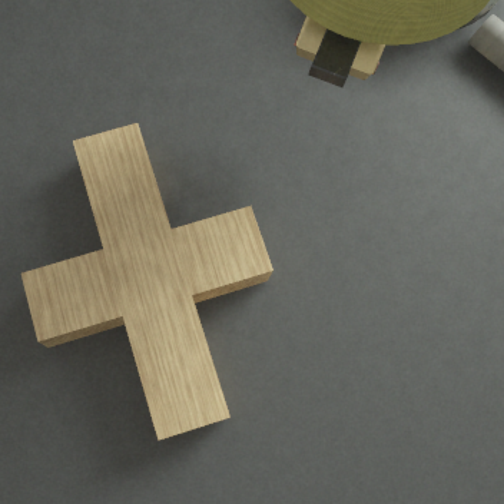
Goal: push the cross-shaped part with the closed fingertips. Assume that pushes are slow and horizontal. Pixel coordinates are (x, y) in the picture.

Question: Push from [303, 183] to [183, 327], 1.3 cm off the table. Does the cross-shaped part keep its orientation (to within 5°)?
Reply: No.
